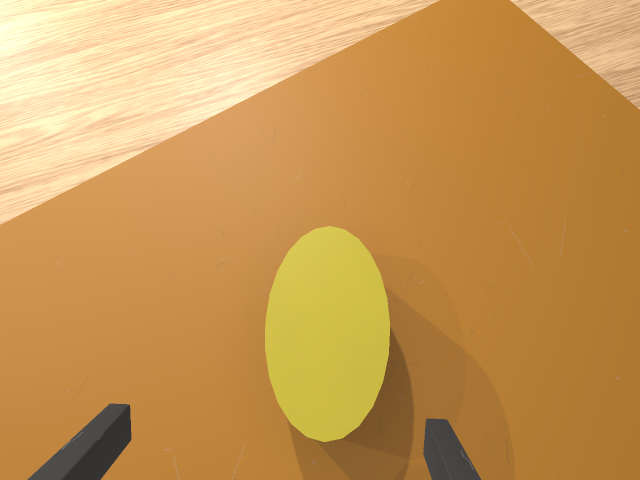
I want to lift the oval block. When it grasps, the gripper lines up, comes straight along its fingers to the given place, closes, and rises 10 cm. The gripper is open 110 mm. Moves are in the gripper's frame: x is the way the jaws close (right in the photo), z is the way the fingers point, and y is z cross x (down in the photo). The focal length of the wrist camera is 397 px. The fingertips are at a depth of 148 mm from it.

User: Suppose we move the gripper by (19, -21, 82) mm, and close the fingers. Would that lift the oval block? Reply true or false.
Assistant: true
